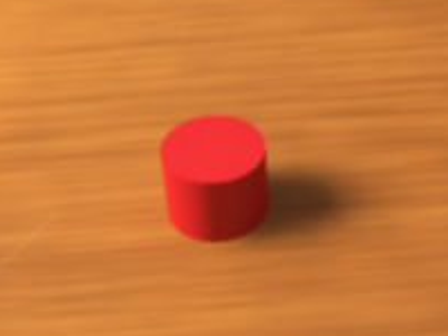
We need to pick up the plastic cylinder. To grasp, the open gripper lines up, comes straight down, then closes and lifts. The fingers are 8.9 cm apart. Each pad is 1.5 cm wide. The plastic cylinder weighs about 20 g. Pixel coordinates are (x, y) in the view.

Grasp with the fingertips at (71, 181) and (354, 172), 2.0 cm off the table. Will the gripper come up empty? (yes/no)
no
